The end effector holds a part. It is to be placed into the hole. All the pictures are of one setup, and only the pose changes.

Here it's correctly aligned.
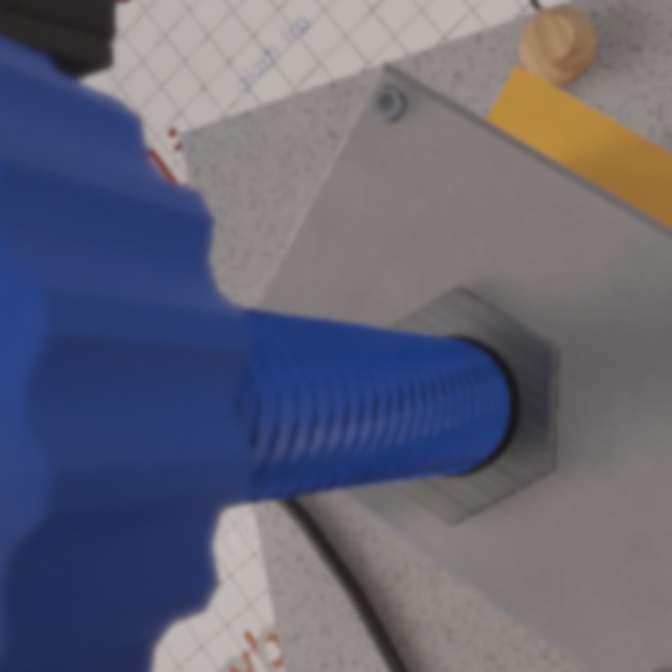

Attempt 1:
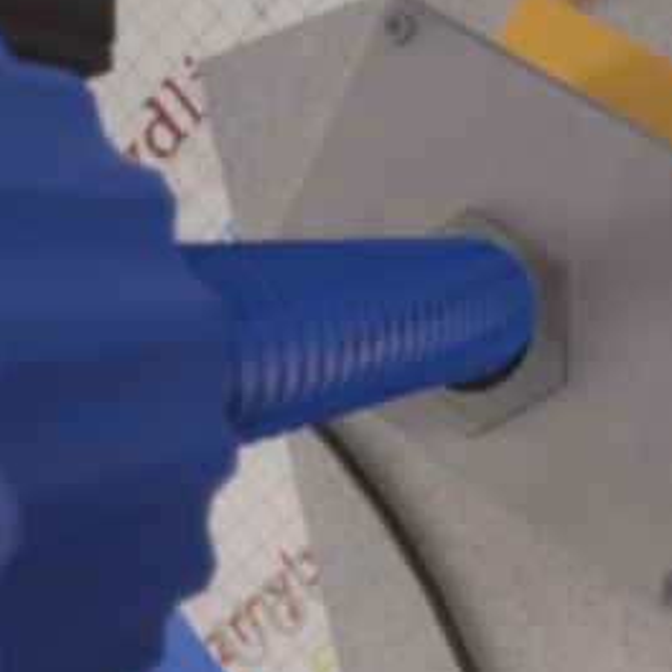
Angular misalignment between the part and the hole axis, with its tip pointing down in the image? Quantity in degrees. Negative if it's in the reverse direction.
-5
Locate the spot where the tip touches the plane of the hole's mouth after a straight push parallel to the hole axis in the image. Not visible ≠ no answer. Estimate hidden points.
[494, 306]
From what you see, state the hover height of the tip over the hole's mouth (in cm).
0.8

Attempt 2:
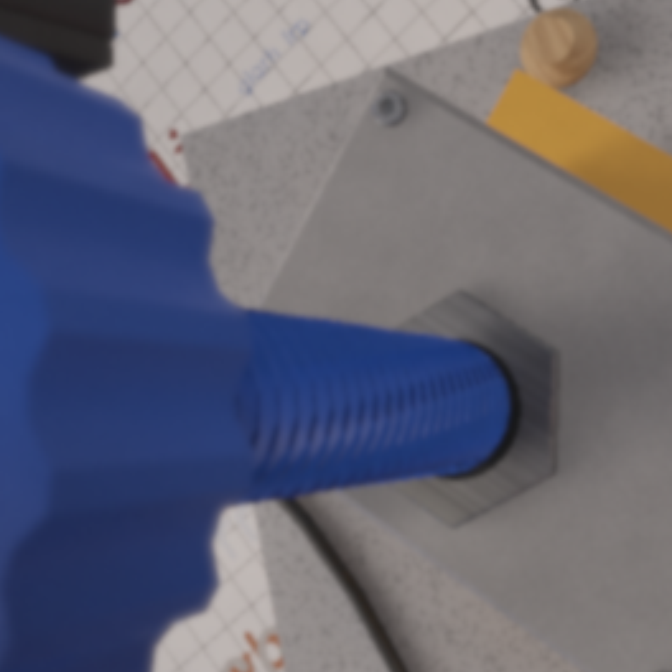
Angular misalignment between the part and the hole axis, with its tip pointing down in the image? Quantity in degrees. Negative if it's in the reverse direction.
0
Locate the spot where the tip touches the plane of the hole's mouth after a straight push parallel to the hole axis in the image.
[454, 406]
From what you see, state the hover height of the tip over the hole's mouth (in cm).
0.2

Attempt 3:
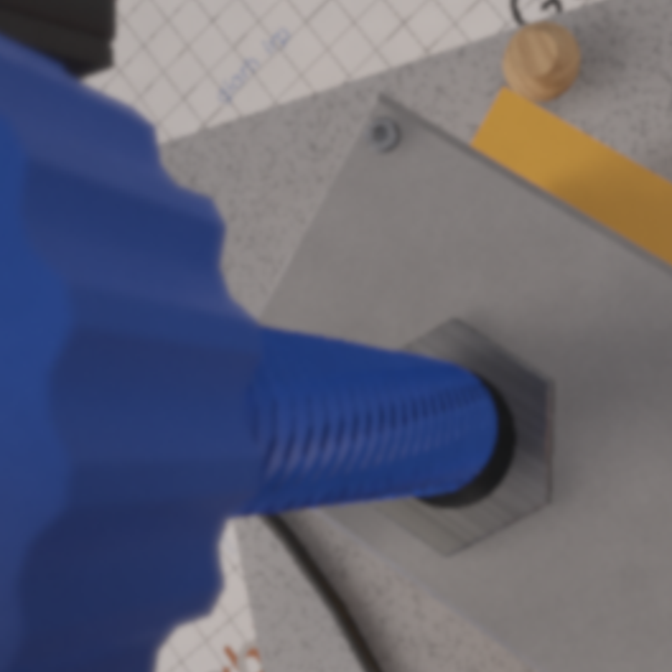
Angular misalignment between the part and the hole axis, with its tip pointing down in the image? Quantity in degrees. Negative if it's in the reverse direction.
2
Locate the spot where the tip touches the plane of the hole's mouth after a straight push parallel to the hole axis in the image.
[439, 426]
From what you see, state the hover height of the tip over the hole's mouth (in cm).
0.1

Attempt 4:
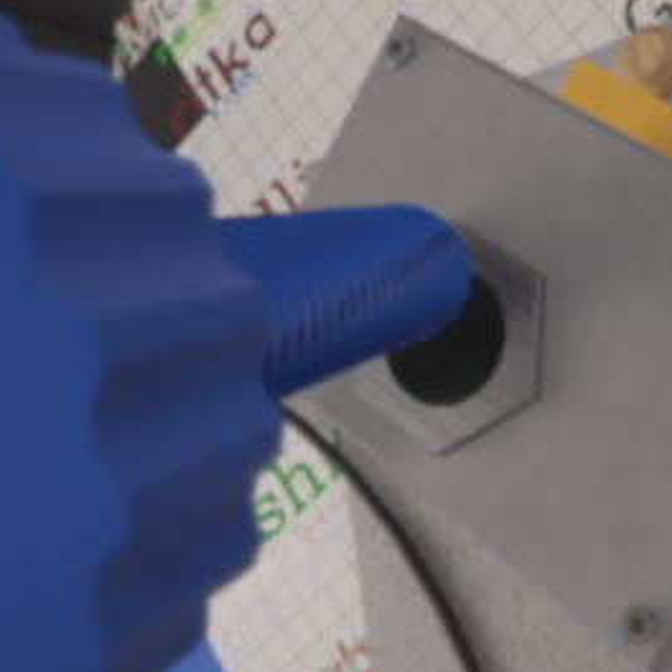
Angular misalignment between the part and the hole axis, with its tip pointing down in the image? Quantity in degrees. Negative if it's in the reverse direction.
-12
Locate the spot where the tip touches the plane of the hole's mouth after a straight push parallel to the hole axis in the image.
[426, 277]
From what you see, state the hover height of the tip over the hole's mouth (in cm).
0.5

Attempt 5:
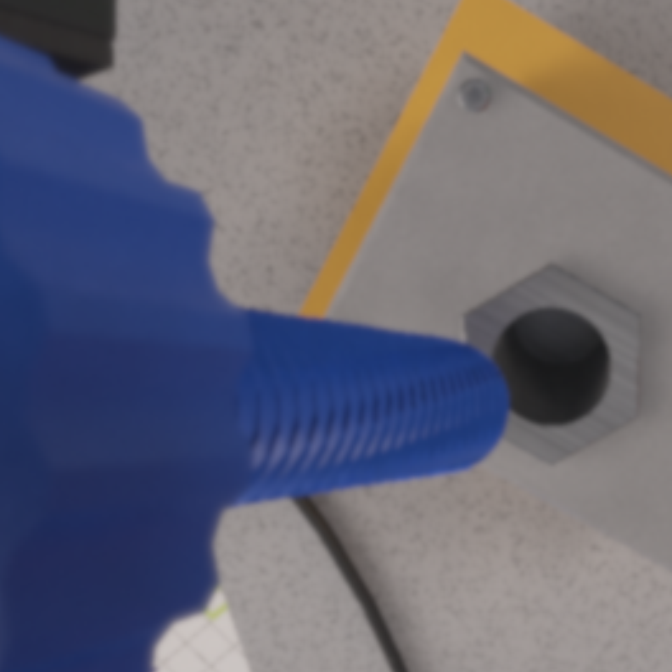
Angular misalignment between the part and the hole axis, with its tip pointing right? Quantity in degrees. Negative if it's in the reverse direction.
15
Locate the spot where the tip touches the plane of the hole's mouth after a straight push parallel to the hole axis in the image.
[471, 368]
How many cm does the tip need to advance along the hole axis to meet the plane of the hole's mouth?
Hard to tell when looking along the axis: about 2.2 to 4.1 cm. A look from the side would help.
